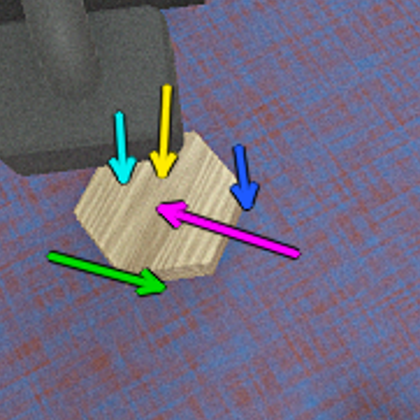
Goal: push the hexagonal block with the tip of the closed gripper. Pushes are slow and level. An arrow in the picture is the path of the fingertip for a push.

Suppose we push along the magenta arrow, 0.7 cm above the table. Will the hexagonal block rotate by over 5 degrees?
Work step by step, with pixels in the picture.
The push goes from [295, 253] to [162, 209].
In the picture, it goes mostly left.
The center of mass is at [161, 206].
The push's line passes through the center of mass.
Pushing left, through the center of mass, slides it with almost no turn.
Answer: No
